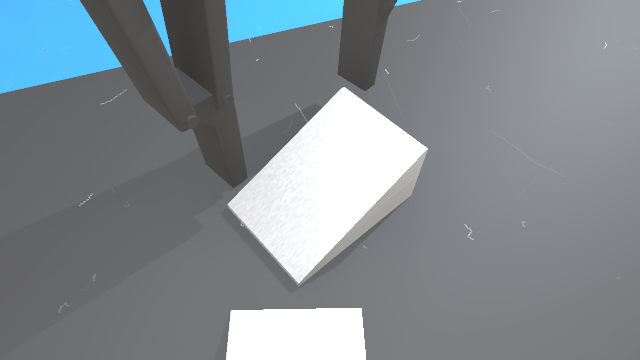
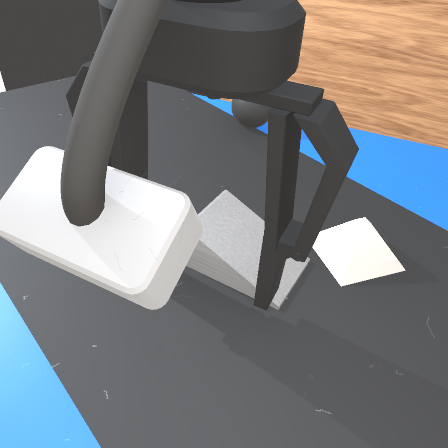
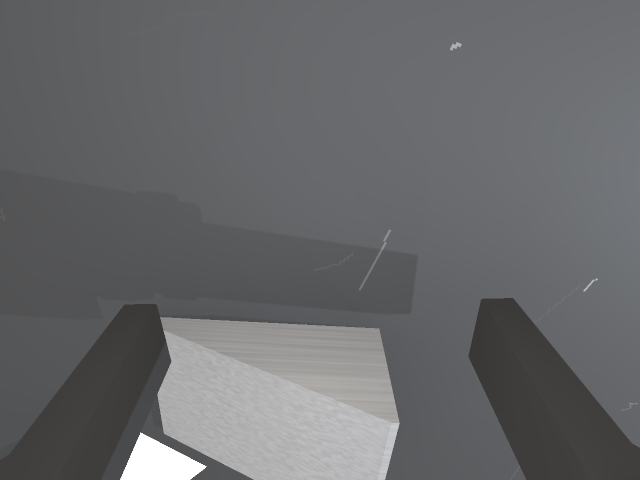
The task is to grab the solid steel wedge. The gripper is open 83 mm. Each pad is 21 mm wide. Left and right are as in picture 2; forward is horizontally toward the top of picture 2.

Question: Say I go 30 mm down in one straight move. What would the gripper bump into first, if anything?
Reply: The solid steel wedge
